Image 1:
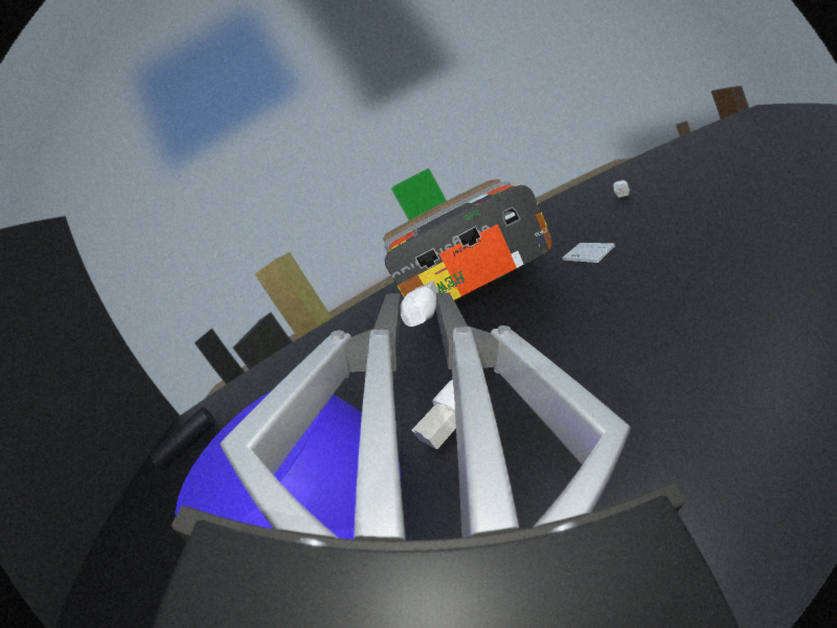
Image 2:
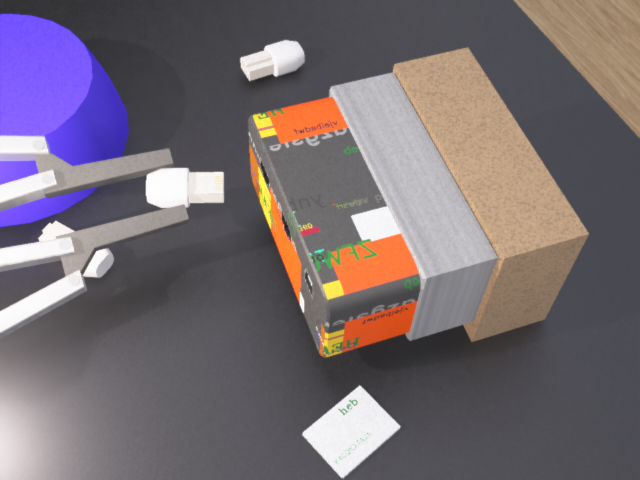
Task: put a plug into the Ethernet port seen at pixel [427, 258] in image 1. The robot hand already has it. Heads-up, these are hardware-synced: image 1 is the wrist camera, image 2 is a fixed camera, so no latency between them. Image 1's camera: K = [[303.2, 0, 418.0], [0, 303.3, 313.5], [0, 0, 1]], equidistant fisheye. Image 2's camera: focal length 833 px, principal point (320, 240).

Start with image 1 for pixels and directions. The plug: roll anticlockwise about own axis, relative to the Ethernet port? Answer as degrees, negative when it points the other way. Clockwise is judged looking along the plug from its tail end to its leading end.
0

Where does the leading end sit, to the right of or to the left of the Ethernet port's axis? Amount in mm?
0.9 mm left

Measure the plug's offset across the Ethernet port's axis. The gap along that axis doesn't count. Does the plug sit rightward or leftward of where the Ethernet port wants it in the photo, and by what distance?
Leftward, 0.9 mm

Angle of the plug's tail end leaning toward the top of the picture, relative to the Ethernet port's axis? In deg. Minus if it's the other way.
-6

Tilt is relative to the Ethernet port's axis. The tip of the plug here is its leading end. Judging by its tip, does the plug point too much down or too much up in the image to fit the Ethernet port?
up

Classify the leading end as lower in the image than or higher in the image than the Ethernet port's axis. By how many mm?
14.3 mm lower

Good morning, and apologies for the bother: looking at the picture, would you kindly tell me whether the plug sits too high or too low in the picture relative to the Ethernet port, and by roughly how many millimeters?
Too low, by 14.3 mm
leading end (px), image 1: (427, 289)
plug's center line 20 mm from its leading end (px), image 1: (419, 304)
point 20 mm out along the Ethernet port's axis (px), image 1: (429, 265)
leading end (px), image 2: (223, 187)
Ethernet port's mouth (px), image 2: (264, 173)
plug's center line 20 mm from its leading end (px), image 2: (177, 187)
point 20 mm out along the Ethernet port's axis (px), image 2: (219, 184)
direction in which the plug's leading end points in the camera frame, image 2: [1.00, -0.02, 0.09]
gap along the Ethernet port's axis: 16.5 mm
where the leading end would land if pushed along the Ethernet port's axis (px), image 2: (260, 178)
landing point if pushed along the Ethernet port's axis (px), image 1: (425, 281)

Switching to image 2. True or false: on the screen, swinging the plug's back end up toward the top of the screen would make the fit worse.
True
